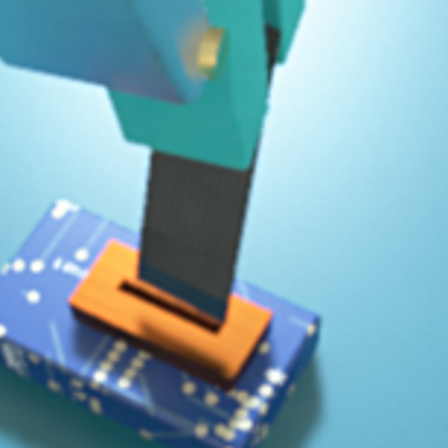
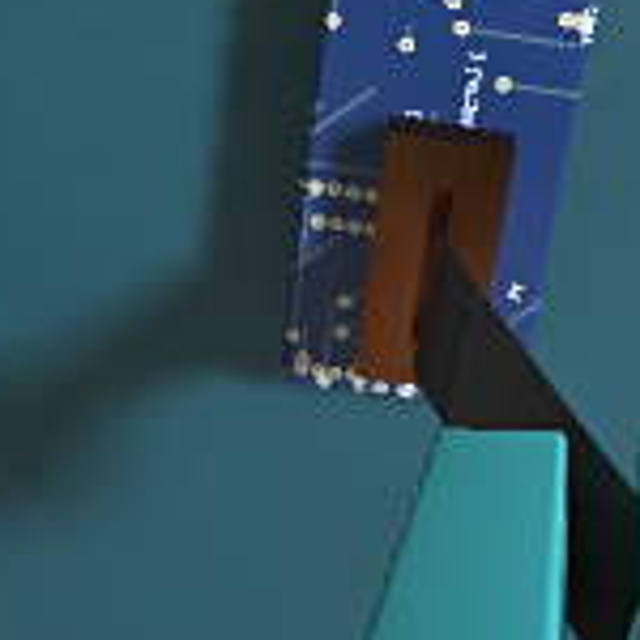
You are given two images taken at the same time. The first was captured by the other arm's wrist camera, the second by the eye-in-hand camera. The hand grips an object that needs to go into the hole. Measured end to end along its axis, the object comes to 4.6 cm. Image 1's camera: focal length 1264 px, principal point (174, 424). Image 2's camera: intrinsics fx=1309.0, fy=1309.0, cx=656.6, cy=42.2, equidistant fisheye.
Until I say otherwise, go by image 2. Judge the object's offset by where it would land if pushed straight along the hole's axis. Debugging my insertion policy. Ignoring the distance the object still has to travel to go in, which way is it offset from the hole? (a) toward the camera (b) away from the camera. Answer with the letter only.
b

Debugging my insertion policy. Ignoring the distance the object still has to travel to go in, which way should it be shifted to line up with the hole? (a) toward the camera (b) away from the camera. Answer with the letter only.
a

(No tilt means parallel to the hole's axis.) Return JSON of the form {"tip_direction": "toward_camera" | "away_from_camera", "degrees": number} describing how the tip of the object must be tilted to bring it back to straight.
{"tip_direction": "away_from_camera", "degrees": 3.0}

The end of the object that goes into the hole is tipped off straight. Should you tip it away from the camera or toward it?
away

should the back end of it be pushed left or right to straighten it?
left

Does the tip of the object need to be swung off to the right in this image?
Yes.

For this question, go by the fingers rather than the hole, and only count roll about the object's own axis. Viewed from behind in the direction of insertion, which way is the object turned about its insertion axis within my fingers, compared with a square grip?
Clockwise

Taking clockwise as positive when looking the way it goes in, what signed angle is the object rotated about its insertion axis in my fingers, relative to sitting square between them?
14.1°
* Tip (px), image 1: (180, 301)
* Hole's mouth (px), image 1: (169, 306)
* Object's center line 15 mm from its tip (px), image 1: (192, 217)
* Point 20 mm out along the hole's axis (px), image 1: (161, 224)
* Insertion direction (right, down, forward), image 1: [0.05, 0.45, 0.89]
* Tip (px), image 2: (426, 304)
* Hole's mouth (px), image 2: (432, 269)
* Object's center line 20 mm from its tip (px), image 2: (500, 417)
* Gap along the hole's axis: 3.5 mm
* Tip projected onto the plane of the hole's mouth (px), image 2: (425, 287)
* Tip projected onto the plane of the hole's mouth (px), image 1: (181, 314)
